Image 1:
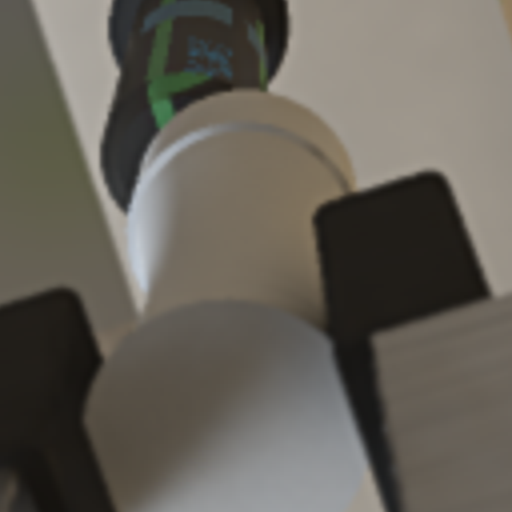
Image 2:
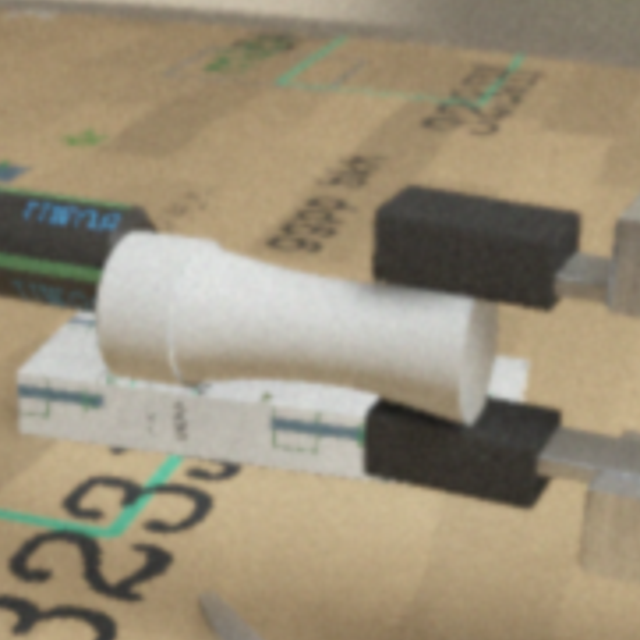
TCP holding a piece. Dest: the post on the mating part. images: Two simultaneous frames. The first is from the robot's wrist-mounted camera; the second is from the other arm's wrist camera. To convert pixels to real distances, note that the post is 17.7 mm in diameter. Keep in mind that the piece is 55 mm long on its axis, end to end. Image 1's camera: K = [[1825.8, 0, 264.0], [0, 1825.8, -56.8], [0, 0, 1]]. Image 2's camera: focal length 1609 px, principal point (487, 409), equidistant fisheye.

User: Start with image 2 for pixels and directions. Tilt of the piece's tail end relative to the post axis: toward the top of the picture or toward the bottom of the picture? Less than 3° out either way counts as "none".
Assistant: none
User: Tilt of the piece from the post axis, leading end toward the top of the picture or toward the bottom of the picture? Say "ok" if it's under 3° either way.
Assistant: ok
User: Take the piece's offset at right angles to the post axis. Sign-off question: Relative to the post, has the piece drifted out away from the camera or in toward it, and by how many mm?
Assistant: In toward the camera, 2.9 mm
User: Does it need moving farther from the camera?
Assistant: Yes.
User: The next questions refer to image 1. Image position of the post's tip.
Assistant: (185, 162)
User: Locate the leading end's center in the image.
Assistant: (247, 195)
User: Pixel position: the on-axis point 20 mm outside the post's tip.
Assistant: (179, 224)
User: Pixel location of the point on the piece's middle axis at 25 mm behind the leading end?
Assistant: (239, 283)
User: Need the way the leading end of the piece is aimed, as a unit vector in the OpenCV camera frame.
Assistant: [0.02, -0.17, 0.98]
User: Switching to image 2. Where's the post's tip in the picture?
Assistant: (140, 263)
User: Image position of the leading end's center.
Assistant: (129, 305)
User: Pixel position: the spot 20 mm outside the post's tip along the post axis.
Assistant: (259, 283)
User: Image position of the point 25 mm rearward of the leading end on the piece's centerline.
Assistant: (280, 325)
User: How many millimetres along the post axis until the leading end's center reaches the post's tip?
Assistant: 0.5 mm
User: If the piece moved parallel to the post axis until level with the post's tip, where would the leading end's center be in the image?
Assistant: (126, 304)
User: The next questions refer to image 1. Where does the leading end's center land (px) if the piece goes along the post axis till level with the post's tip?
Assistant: (247, 194)
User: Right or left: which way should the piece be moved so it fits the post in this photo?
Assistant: left
